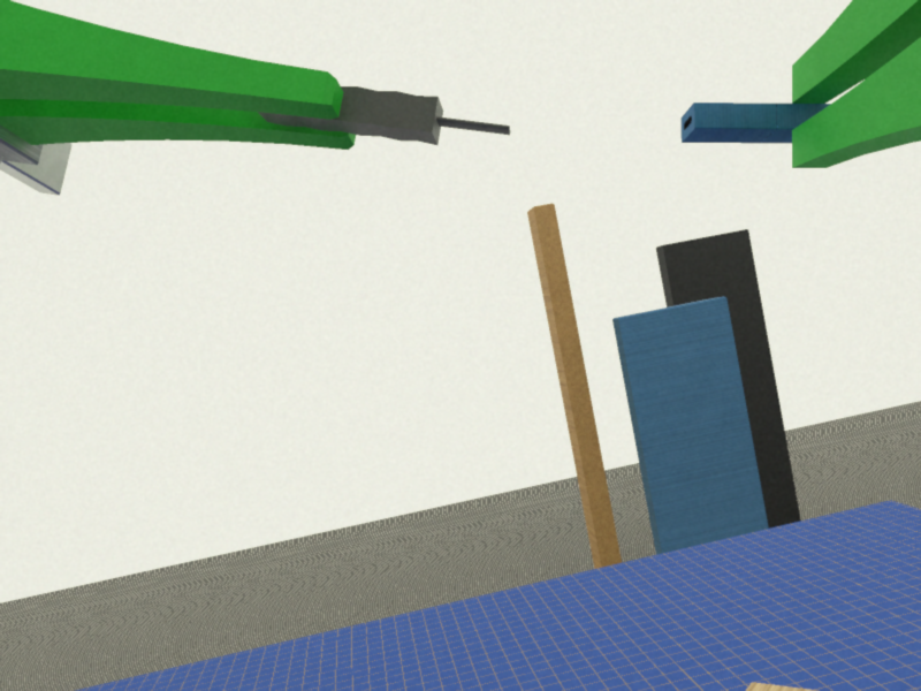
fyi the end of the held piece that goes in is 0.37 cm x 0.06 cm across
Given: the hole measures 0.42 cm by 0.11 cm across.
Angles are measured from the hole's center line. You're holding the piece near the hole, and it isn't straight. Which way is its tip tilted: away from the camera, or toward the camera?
toward

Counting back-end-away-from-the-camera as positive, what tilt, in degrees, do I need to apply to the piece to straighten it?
-10 degrees

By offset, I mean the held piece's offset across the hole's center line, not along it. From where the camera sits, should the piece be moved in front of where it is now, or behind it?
in front

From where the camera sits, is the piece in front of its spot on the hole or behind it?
behind

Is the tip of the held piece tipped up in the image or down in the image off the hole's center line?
Down

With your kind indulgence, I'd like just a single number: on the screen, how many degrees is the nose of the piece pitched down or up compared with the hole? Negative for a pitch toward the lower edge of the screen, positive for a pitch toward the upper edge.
-6°

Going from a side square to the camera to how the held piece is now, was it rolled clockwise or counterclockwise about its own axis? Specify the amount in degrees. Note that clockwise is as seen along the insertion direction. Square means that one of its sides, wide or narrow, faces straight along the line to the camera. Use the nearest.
Counterclockwise, 17°

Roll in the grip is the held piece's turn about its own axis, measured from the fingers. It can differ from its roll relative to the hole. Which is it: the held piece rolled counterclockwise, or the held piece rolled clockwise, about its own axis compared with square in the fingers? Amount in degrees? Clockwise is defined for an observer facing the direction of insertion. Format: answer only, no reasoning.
Clockwise, 5°
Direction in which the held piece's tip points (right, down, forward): [0.98, 0.15, -0.12]
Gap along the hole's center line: 28 mm
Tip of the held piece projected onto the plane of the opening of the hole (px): (682, 131)
